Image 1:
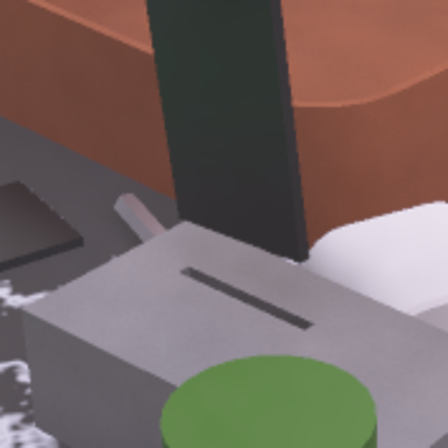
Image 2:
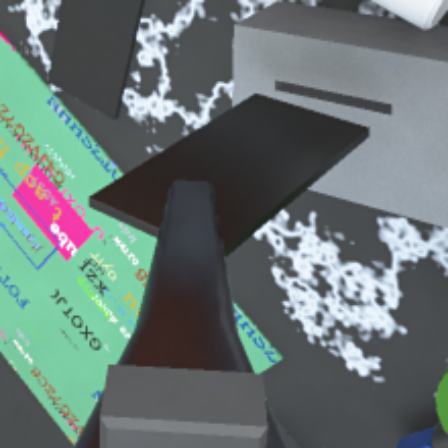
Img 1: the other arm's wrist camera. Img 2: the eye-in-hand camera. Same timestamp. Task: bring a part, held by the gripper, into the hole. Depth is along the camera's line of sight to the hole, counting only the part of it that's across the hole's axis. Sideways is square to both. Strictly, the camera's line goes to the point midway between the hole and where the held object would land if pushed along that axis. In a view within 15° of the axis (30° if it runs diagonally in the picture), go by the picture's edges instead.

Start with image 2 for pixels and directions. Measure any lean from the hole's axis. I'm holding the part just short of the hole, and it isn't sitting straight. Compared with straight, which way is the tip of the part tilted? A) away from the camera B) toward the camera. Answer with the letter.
B
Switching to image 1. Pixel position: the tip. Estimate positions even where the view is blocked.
[243, 238]
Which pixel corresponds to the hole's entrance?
[245, 297]
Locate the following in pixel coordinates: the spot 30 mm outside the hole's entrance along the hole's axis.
[240, 157]
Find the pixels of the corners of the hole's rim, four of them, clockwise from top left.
[178, 272], [188, 266], [314, 323], [304, 330]
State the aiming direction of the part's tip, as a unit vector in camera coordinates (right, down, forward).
[0.00, 0.87, 0.50]
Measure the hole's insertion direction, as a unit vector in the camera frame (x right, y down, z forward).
[-0.08, 0.85, 0.51]
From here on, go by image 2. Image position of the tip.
[310, 113]
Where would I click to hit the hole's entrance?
[331, 97]
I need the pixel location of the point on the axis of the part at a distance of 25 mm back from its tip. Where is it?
[256, 152]
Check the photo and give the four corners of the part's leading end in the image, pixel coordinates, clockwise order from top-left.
[256, 92], [370, 127], [369, 136], [255, 101]
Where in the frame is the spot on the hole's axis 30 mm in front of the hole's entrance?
[280, 139]
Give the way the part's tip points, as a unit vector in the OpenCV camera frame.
[0.63, -0.31, 0.71]
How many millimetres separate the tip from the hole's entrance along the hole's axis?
12.9 mm
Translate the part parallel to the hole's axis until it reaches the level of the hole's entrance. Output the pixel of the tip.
[330, 96]
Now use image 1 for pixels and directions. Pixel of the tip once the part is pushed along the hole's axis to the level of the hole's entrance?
[245, 297]
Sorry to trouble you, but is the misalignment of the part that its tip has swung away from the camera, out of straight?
No
